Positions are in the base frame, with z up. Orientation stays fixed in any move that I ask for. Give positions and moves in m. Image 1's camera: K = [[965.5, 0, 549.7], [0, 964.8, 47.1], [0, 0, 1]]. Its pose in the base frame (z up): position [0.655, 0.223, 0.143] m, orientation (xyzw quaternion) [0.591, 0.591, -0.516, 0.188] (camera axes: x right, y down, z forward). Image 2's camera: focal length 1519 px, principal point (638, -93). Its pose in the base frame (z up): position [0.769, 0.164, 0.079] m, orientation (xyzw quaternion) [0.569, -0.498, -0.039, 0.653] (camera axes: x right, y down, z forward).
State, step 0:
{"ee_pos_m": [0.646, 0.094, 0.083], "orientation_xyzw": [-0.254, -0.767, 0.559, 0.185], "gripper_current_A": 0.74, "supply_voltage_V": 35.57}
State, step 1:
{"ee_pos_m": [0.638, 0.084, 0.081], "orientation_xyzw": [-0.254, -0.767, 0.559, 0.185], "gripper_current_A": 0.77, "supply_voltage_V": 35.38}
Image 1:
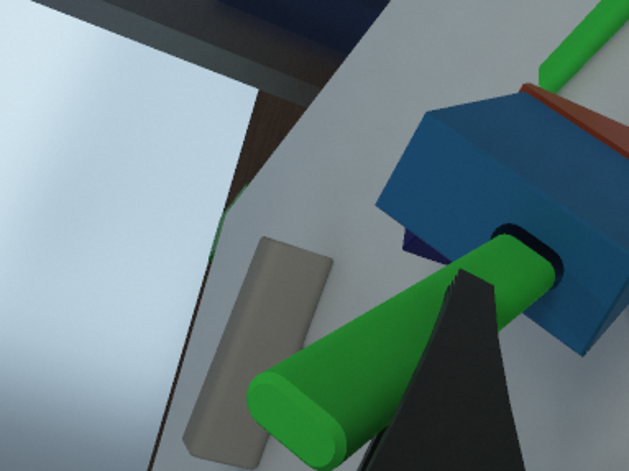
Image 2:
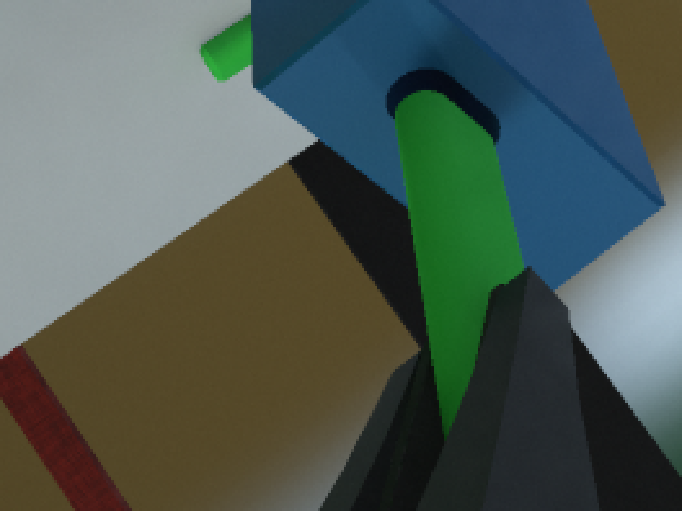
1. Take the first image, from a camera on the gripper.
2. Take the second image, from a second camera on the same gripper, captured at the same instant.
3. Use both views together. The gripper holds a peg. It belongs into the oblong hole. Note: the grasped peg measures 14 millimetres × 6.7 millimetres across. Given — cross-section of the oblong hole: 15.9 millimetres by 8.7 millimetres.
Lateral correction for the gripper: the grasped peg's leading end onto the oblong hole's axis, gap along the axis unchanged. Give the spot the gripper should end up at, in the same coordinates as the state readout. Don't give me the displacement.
[0.638, 0.084, 0.081]
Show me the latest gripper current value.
0.77 A
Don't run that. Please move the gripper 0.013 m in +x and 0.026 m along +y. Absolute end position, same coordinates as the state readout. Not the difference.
[0.651, 0.110, 0.081]
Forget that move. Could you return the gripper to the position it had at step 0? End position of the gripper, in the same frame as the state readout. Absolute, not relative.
[0.646, 0.094, 0.083]
